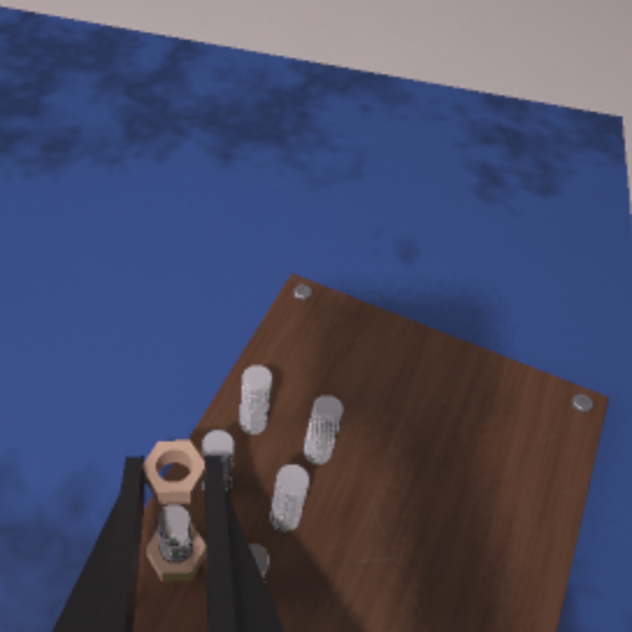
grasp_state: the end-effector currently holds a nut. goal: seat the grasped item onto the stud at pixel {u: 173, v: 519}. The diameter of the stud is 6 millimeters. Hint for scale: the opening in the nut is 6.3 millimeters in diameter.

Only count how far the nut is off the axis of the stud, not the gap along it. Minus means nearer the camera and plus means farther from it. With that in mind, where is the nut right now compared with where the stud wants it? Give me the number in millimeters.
+8 mm
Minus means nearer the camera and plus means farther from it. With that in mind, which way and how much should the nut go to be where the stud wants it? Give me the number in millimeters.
-8 mm
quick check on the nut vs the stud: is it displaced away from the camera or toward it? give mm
away from the camera, 8 mm
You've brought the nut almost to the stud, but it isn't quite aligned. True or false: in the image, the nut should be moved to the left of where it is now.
True
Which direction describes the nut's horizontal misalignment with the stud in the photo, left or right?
Right
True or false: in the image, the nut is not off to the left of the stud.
True
